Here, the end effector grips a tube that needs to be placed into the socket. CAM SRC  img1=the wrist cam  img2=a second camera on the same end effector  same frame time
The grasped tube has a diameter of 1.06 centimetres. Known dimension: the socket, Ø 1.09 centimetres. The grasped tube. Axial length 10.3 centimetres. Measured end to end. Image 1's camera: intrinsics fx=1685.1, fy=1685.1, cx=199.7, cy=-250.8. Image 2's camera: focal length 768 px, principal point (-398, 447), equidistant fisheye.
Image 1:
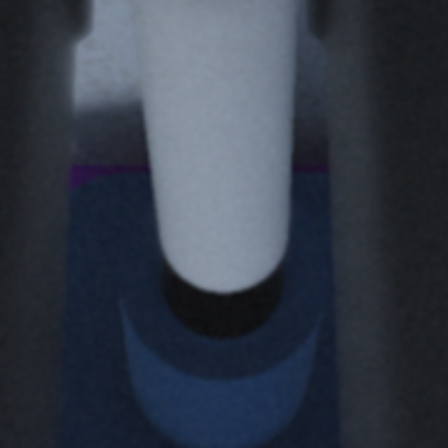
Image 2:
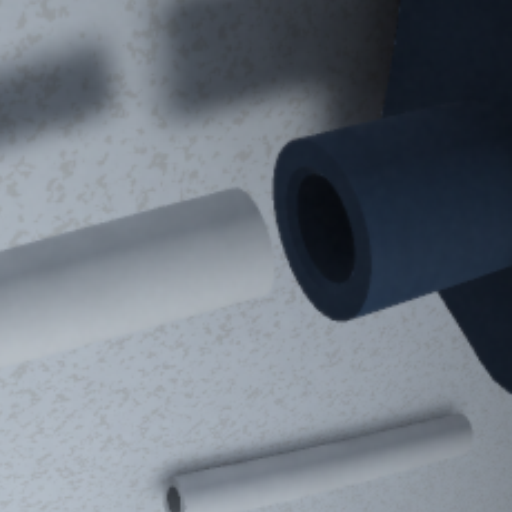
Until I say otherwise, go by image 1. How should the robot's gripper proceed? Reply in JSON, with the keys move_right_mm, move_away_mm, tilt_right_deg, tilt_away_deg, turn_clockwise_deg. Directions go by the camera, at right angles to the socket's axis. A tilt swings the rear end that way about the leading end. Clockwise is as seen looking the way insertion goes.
{"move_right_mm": 0.0, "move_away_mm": -1.0, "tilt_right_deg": 2, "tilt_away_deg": -2, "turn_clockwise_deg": 0}
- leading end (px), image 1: (224, 227)
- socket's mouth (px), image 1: (222, 273)
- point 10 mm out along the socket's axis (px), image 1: (224, 234)
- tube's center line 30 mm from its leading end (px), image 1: (216, 63)
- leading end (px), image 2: (248, 241)
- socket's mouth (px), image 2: (319, 230)
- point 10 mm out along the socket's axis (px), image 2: (242, 252)
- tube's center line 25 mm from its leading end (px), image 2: (22, 303)
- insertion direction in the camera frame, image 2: [0.88, -0.26, -0.40]
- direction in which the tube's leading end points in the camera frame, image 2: [0.87, -0.24, -0.44]
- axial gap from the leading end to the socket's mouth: 9 mm
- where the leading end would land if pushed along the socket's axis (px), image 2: (313, 223)
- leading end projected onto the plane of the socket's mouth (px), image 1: (222, 261)
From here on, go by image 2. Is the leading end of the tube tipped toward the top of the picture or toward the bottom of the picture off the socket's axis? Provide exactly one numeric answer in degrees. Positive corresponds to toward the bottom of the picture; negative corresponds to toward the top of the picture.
0.7
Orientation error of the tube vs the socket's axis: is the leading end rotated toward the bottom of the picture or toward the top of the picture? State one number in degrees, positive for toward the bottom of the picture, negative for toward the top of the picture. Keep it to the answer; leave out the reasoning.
0.7
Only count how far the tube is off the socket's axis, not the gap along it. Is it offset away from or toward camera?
Away
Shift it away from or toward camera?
Toward
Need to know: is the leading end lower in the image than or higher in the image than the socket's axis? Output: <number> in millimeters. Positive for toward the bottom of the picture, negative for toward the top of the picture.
-1
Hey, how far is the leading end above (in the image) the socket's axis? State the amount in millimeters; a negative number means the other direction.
1
